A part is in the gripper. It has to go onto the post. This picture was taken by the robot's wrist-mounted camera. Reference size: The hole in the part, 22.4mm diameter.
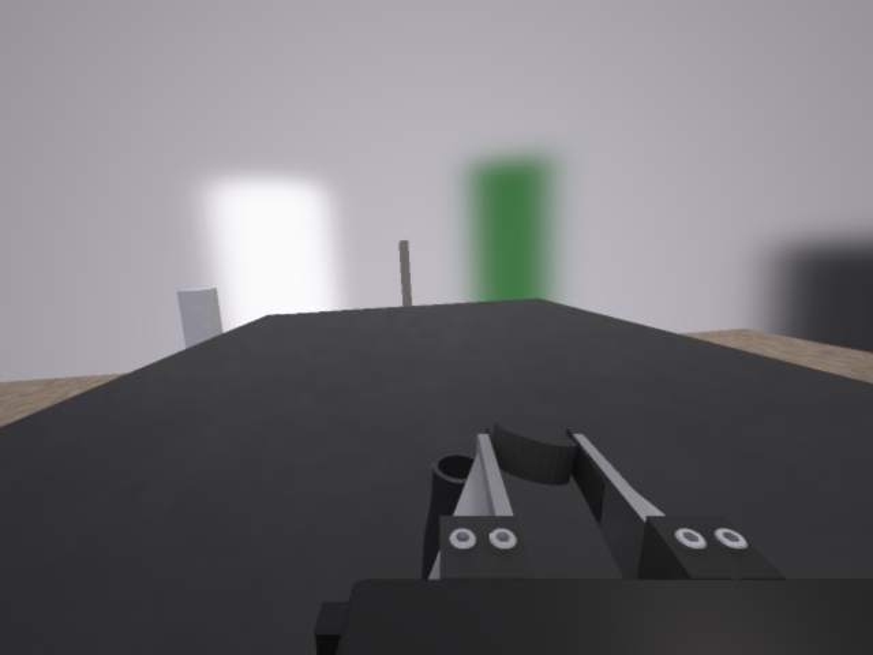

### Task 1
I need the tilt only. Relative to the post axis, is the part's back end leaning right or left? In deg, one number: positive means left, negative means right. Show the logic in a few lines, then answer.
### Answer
Leading end at (527, 467)
10 mm back along its center line: (533, 438)
If it were straight, that would be at (530, 439)
The difference has a component of 3.9 px right
At about 3.09 px/mm, that's 3.9 / 3.09 = 1.3 mm
Its back end leans asin(1.3 / 10) = 7° that way, so its leading end points left
Final answer: -7
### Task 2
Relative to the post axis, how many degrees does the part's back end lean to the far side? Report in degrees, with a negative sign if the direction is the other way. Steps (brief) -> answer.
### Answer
If it were straight, the part would be seen about 62° from end-on
It's seen about 74° from end-on
Its back end leans 74 - 62 = 12° to the far side, so its leading end points to the near side
Final answer: 12
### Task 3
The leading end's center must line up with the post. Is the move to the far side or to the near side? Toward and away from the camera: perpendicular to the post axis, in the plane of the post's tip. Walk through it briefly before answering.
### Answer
Leading end at (527, 467), post at (460, 466)
Gap along the axis ≈ 9.8 mm
Pushed straight on, it lands at (524, 493)
Its miss has a component of 17.5 px to the near side
Scale that way ≈ 1.51 px/mm
Offset = 17.5 / 1.51 = 11.6 mm
Final answer: far side
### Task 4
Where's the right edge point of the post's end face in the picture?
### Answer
(486, 470)
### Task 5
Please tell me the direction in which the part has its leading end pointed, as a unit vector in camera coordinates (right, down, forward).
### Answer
[-0.21, 0.98, 0.00]
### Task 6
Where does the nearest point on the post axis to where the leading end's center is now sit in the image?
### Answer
(461, 442)
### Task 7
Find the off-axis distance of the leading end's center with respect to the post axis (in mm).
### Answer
26.3 mm
